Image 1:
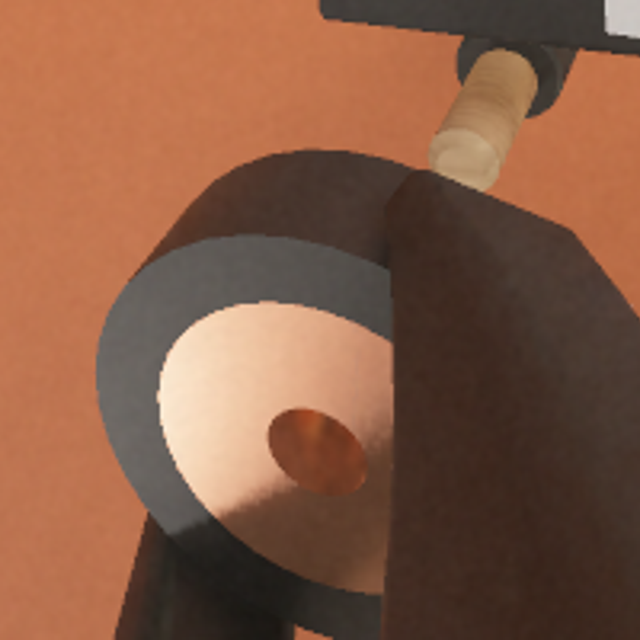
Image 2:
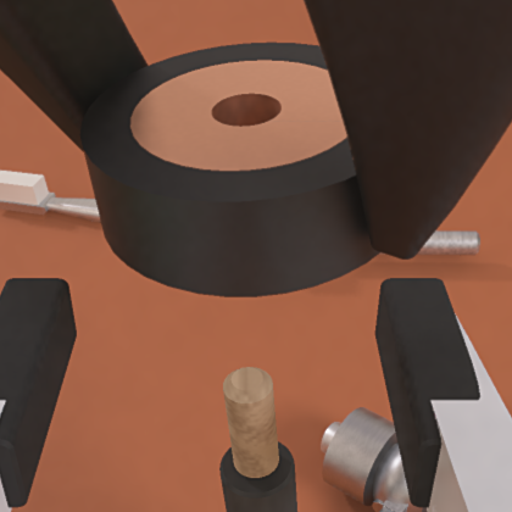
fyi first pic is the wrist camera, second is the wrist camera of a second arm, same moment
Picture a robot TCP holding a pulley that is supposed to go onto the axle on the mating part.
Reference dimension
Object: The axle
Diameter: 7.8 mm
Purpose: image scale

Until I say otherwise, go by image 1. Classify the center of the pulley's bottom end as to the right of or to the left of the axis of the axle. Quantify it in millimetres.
0.0 mm

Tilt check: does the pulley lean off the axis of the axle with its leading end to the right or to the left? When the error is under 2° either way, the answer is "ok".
ok

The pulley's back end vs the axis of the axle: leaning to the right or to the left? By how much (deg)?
0°

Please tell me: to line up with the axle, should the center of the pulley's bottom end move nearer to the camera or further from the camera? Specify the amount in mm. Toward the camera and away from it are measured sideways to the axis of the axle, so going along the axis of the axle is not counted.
Further, 4.0 mm

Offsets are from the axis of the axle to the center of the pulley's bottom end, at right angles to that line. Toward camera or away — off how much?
4.0 mm toward the camera.
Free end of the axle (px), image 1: (459, 168)
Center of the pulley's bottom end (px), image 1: (371, 344)
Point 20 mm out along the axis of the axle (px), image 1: (402, 282)
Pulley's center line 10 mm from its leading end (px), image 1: (329, 427)
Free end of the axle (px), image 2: (247, 378)
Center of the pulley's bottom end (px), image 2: (254, 203)
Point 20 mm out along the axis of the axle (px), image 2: (235, 277)
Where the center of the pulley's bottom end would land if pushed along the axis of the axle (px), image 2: (270, 385)
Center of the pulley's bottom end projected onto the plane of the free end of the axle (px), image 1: (473, 141)
